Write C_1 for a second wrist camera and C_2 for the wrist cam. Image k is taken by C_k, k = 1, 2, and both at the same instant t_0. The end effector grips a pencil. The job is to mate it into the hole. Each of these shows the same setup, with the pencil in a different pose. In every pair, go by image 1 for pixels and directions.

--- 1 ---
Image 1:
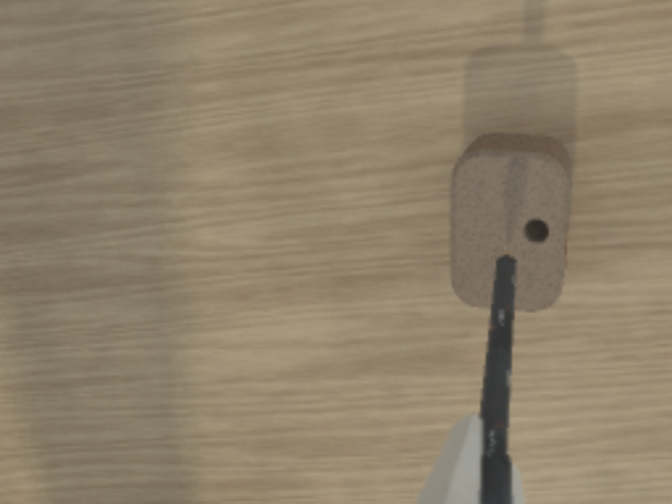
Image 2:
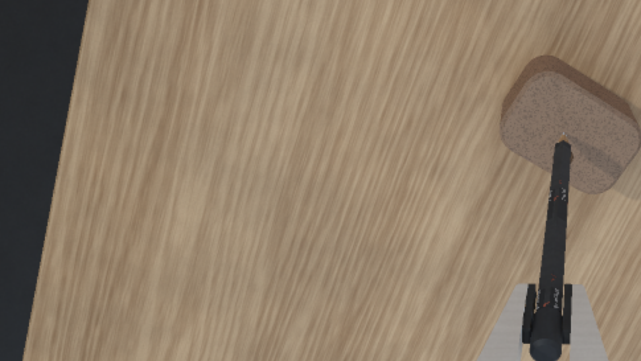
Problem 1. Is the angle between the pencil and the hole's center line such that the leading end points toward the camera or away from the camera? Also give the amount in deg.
2° toward

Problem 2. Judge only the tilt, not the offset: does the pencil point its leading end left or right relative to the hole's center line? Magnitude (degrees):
5° left

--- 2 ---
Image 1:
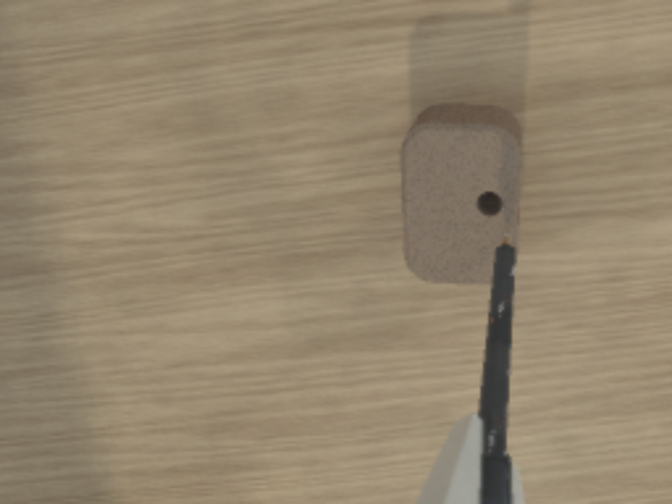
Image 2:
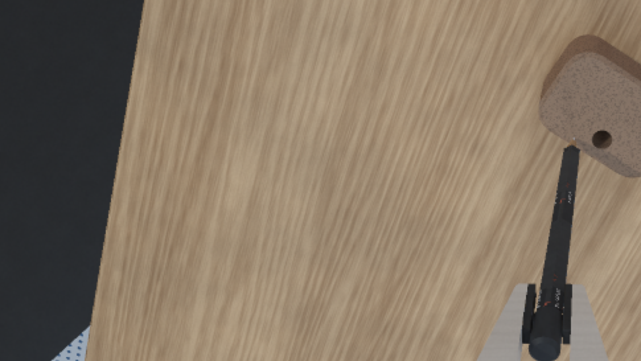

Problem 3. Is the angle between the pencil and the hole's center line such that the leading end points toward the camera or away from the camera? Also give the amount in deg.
2° toward

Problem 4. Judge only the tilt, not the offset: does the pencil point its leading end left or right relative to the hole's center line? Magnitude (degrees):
0°
